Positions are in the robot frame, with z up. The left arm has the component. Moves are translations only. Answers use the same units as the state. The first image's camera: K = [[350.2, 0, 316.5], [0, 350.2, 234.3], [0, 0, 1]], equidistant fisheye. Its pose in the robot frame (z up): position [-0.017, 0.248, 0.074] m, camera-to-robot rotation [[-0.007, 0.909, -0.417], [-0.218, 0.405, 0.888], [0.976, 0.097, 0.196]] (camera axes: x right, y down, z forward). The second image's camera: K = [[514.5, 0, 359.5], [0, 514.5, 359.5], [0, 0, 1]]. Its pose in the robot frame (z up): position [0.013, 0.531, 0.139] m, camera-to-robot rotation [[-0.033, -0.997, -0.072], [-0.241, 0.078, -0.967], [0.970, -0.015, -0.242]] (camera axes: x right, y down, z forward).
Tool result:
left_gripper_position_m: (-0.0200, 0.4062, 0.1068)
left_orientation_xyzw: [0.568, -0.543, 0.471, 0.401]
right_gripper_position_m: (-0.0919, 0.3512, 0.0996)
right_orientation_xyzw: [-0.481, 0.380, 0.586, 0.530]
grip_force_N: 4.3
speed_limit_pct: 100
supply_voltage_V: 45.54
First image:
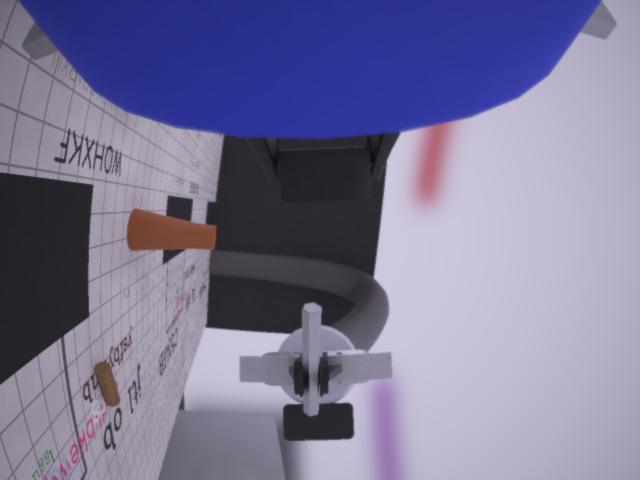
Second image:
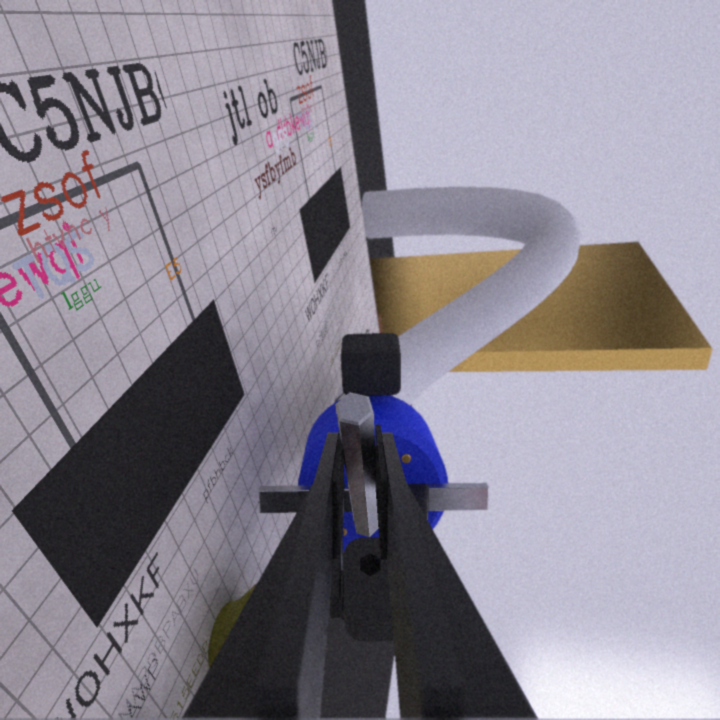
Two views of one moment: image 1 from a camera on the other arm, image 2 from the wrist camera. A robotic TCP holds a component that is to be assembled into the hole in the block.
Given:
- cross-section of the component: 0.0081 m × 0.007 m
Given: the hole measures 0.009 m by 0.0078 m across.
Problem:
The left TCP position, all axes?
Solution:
(-0.0200, 0.4062, 0.1068)
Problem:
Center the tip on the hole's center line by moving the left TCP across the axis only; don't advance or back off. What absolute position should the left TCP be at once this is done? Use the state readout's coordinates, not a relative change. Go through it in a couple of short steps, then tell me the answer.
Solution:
Now at (-0.0200, 0.4062, 0.1068)
Move by (0.0051, -0.0067, 0.0008)
x: -0.0200 + 0.0051 = -0.0149
y: 0.4062 - 0.0067 = 0.3995
z: 0.1068 + 0.0008 = 0.1076
Final answer: (-0.0149, 0.3995, 0.1076)
